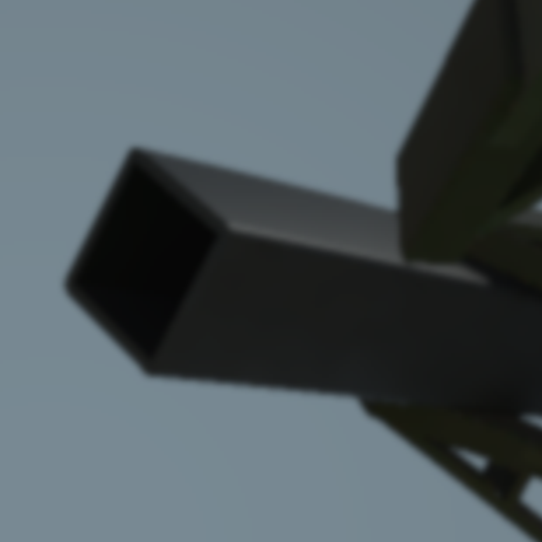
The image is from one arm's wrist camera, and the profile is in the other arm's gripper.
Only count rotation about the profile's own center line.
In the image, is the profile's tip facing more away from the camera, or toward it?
Toward
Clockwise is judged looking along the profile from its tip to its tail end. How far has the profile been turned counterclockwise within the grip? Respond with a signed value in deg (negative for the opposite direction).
-5
